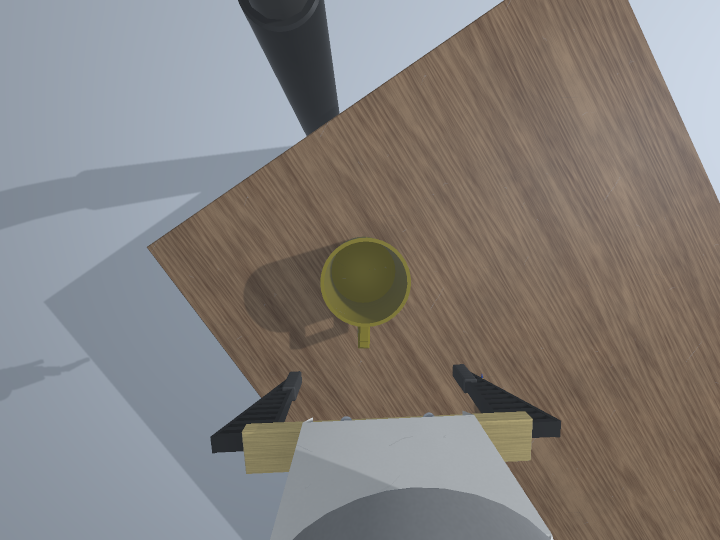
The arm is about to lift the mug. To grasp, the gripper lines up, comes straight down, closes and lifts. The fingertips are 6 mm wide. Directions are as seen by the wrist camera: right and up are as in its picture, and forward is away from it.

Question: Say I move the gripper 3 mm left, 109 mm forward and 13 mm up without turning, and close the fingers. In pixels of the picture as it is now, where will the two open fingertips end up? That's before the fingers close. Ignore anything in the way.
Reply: (321, 323) and (413, 319)

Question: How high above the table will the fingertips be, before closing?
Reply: 65 mm

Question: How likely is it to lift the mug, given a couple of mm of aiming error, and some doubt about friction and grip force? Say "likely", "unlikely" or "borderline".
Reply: likely

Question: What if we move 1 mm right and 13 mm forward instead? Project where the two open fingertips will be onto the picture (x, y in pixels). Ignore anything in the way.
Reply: (308, 369) and (448, 363)

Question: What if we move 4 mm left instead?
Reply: (295, 377) and (446, 370)

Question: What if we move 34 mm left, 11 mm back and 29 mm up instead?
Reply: (240, 335) and (400, 328)

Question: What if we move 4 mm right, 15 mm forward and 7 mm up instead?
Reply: (312, 358) and (451, 352)

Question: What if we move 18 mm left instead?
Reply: (273, 377) and (423, 370)

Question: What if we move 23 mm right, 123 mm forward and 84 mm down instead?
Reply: (347, 410) and (435, 406)

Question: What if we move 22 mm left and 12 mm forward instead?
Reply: (272, 370) and (413, 364)

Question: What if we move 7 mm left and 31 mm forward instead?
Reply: (301, 360) and (429, 355)
